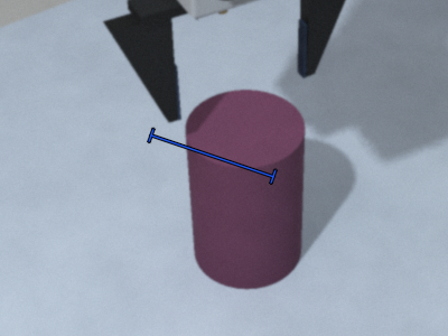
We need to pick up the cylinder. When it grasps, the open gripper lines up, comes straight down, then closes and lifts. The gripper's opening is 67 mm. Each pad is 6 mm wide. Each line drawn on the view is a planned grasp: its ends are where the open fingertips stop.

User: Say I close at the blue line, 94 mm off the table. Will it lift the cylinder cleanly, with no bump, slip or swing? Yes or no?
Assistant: No
